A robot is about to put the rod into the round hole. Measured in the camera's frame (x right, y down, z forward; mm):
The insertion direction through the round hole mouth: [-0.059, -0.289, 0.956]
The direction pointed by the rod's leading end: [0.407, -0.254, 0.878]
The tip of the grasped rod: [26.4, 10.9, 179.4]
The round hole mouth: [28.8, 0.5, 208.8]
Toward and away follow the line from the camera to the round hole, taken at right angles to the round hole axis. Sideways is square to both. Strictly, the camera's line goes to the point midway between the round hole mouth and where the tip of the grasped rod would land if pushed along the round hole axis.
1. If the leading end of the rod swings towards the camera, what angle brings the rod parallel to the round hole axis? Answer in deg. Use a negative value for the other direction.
16

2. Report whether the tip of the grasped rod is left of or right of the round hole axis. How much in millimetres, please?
left, 4 mm

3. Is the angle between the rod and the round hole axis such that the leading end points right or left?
right
